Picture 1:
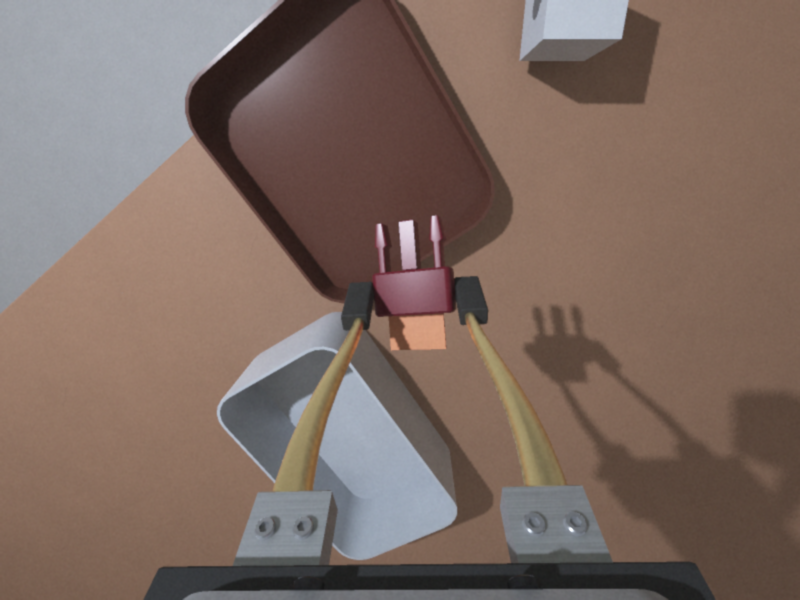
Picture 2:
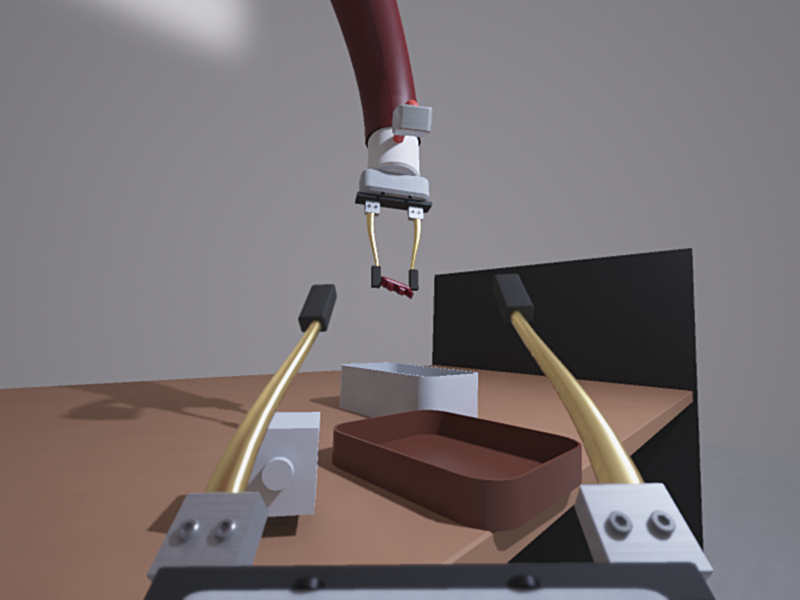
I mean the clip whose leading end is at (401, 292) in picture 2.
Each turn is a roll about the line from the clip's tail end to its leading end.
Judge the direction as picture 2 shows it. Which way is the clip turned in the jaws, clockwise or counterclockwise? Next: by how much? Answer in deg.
Clockwise, 16°
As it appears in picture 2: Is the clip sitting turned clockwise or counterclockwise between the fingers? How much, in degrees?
Clockwise, 16°
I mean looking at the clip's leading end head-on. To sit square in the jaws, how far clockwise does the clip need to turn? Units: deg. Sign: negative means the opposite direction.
-16
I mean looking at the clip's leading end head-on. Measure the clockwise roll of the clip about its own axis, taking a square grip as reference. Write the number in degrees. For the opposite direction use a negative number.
16
